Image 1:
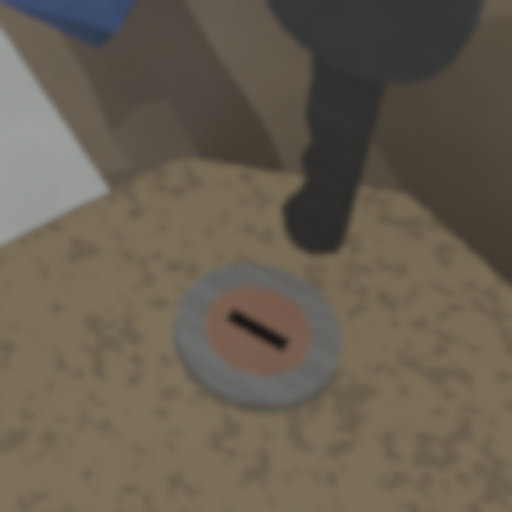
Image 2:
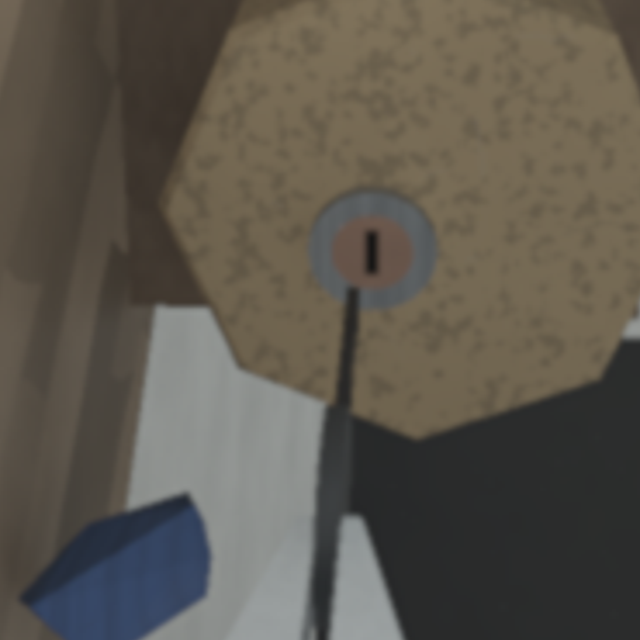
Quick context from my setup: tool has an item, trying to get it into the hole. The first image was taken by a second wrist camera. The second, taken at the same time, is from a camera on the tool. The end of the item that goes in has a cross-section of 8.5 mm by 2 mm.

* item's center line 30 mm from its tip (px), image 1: (344, 78)

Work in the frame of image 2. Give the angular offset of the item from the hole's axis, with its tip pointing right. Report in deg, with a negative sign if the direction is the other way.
0
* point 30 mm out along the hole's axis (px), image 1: (284, 192)
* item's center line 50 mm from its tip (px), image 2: (328, 553)
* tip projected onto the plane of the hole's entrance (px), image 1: (287, 331)
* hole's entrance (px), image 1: (257, 330)
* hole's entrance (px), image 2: (372, 252)
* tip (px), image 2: (354, 299)

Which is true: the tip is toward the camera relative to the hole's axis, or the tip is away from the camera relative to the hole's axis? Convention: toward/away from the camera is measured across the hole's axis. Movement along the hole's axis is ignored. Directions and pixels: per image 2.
toward

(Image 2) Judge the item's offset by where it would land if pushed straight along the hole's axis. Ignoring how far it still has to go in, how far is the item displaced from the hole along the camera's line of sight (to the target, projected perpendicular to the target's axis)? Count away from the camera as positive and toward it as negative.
-3.3 mm

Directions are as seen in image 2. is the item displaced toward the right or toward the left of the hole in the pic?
toward the left

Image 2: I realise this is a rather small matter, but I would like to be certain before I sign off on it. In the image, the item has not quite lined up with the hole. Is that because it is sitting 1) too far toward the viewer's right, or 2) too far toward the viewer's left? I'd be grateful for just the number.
2

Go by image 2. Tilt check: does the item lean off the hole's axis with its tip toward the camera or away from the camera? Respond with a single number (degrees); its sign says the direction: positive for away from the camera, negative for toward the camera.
0
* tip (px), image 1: (306, 246)
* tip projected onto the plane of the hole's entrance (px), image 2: (360, 234)
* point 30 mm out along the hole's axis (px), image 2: (364, 361)
